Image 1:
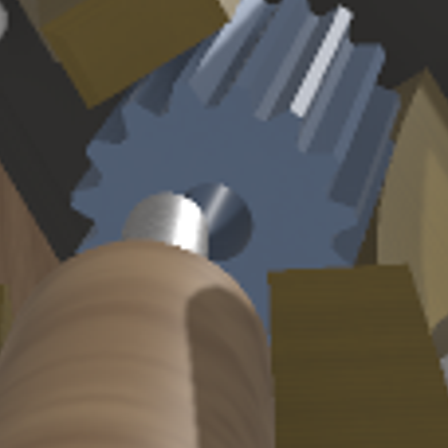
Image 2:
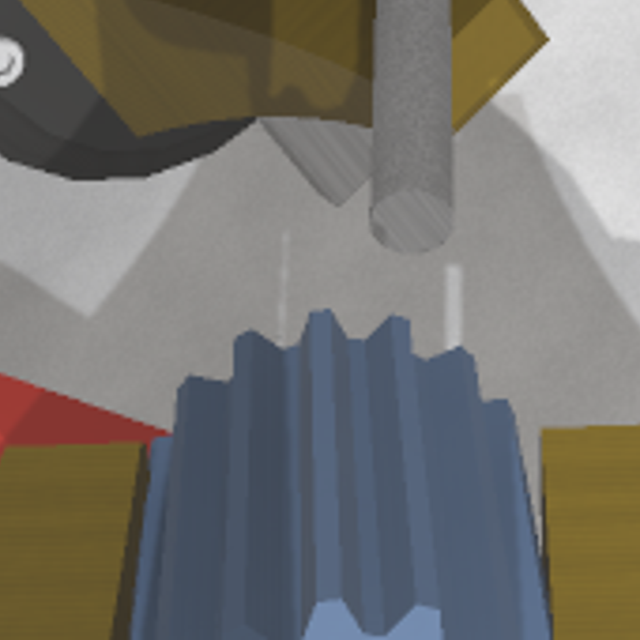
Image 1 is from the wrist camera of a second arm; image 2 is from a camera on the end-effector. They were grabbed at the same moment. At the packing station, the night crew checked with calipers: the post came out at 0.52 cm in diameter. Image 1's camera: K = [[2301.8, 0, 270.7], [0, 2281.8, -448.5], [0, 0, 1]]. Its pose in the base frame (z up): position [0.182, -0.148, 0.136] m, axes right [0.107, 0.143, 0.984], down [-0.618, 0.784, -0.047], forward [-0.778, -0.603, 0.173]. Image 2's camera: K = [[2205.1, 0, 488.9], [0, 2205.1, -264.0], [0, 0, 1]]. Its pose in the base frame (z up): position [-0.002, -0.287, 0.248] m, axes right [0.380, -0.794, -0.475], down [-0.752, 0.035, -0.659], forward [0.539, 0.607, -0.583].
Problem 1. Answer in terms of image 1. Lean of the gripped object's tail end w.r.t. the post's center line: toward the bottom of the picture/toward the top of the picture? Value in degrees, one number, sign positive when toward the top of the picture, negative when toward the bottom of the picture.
11
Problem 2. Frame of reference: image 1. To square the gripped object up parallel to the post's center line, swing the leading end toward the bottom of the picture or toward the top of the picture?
Up
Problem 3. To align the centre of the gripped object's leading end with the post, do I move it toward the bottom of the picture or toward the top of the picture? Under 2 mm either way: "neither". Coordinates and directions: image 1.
Up
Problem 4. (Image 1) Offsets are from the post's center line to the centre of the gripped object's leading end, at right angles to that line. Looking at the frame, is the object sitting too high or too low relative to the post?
Too low
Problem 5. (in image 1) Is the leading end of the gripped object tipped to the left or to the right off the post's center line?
Left
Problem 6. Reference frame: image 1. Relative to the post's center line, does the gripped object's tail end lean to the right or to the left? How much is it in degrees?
10 degrees right
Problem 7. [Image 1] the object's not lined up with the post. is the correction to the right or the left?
to the left
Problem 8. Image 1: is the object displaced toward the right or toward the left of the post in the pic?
toward the right
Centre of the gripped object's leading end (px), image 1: (212, 222)
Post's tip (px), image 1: (165, 236)
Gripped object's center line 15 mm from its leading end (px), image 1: (252, 145)
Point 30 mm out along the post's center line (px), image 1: (182, 153)
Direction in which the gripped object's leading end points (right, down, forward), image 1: [-0.18, 0.10, -0.98]
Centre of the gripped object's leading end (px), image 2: (336, 478)
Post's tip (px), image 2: (411, 222)
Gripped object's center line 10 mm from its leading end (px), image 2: (341, 597)
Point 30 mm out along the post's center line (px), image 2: (409, 639)
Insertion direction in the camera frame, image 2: [-0.03, -0.50, 0.87]
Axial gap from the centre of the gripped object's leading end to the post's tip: 20 mm
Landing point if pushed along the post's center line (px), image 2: (347, 219)
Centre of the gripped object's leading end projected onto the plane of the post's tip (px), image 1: (205, 288)
